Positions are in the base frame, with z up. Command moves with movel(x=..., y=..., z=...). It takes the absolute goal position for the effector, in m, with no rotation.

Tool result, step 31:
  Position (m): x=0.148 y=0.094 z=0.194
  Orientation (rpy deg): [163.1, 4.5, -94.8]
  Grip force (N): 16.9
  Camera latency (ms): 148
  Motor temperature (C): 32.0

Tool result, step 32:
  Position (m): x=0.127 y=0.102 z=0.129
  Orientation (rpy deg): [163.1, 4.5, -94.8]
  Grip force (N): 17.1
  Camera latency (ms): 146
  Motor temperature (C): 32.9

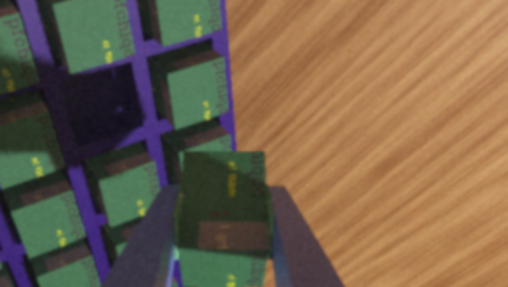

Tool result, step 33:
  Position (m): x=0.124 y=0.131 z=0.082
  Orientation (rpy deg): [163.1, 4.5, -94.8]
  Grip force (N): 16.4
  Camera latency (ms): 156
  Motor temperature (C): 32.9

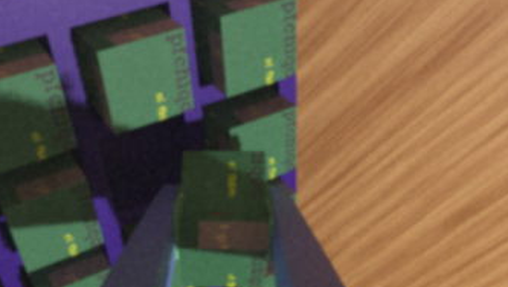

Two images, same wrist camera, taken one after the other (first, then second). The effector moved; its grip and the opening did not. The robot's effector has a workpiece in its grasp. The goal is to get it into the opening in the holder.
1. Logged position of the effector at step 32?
x=0.127 y=0.102 z=0.129
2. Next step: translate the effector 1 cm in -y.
movel(x=0.124, y=0.121, z=0.082)
